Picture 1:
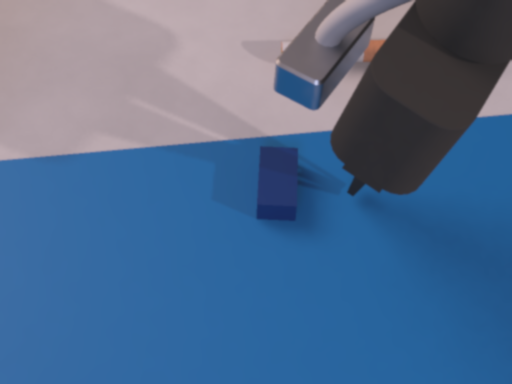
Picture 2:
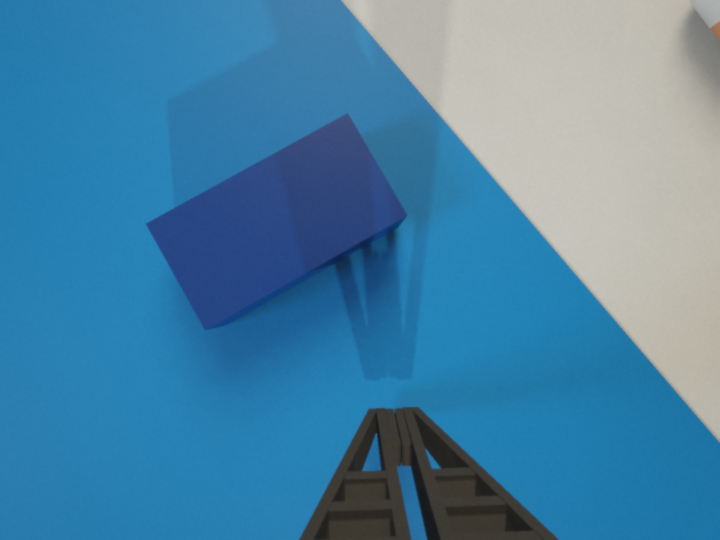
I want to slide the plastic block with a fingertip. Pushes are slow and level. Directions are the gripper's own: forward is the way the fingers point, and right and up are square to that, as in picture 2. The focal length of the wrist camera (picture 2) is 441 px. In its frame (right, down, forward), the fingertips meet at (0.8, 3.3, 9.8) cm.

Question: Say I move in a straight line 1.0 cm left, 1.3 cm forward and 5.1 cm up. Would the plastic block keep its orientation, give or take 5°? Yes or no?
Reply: No

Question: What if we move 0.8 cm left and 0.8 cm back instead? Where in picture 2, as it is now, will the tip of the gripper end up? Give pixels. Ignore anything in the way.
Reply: (357, 439)

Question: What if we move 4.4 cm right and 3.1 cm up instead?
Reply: (599, 276)

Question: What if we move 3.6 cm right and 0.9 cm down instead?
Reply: (549, 447)
